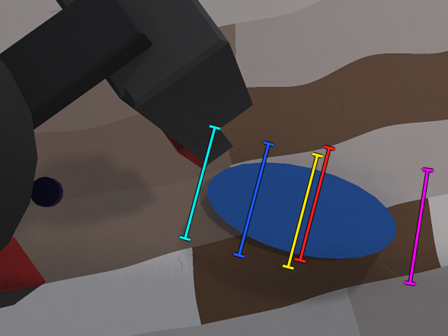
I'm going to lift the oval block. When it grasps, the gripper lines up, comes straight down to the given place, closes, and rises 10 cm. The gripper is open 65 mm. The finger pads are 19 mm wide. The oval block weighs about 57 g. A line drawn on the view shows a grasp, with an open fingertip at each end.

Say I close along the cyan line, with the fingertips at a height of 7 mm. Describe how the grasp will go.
A finger catches its edge, and pushes it aside.
